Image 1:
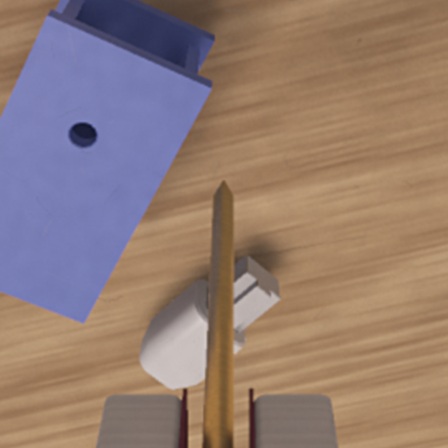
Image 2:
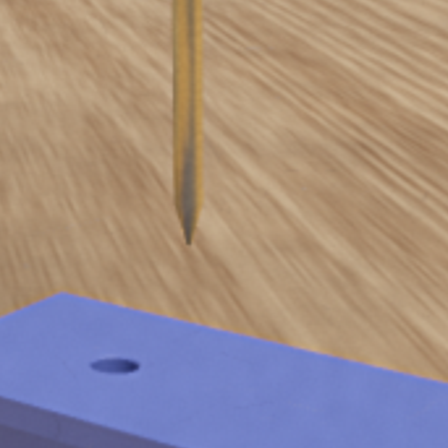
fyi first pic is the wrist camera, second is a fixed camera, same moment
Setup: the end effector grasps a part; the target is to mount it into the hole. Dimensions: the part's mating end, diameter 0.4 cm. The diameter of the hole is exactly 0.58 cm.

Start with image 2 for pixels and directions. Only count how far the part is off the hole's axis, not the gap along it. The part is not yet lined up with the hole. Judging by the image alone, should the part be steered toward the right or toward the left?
Toward the left
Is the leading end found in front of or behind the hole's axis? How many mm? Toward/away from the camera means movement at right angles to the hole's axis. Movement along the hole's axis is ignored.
28 mm behind
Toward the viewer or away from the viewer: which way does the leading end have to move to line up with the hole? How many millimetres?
28 mm toward
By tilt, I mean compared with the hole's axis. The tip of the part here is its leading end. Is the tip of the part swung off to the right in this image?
Yes.
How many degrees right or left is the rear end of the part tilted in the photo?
2° left.
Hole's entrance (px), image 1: [82, 135]
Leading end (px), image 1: [223, 181]
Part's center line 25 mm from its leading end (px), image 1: [222, 262]
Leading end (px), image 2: [189, 244]
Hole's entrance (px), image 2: [115, 364]
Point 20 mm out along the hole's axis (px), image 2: [119, 204]
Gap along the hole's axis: 7 mm
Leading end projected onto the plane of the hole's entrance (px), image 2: [187, 295]
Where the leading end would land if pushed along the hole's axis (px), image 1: [224, 161]
